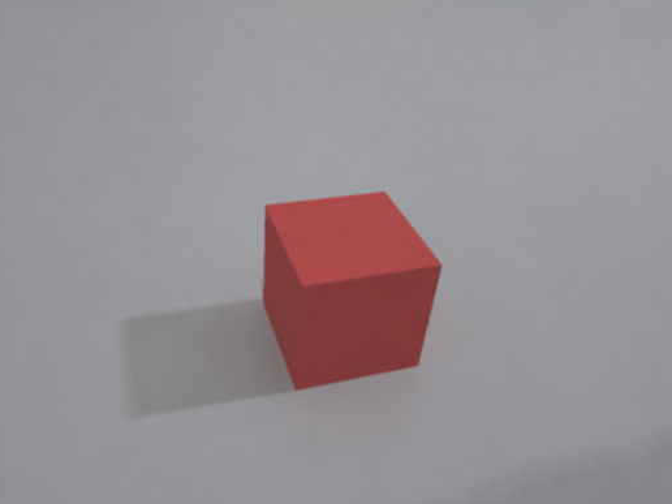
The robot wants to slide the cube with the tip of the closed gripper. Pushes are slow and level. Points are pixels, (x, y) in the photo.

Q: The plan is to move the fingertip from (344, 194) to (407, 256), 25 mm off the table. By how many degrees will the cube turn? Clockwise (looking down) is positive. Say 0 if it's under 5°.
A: 34
